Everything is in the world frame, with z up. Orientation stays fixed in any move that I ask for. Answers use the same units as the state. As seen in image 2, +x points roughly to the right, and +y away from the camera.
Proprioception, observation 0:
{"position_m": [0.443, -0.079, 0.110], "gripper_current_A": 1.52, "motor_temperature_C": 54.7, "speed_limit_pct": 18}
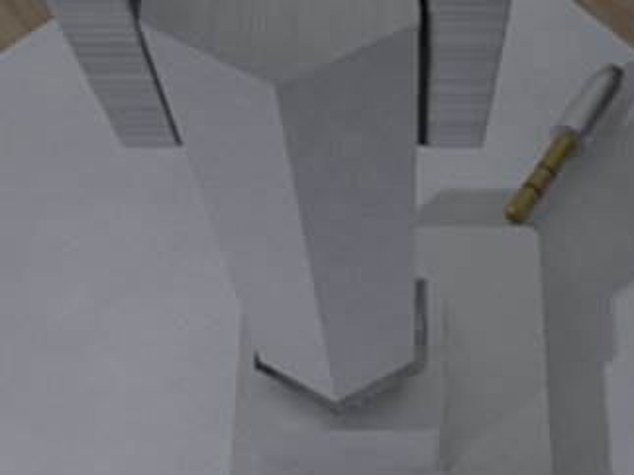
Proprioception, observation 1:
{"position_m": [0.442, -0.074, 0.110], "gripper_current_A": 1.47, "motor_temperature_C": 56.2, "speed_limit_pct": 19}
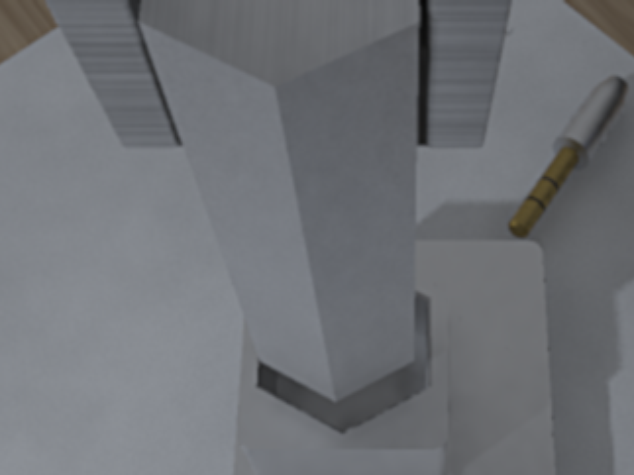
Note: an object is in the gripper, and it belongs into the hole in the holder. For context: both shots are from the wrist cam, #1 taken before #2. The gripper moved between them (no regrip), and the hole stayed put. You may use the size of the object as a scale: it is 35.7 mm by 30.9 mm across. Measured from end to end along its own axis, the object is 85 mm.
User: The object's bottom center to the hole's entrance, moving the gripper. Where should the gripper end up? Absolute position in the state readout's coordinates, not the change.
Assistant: [0.443, -0.075, 0.103]
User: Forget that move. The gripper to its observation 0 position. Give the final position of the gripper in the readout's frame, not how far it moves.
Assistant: [0.443, -0.079, 0.110]
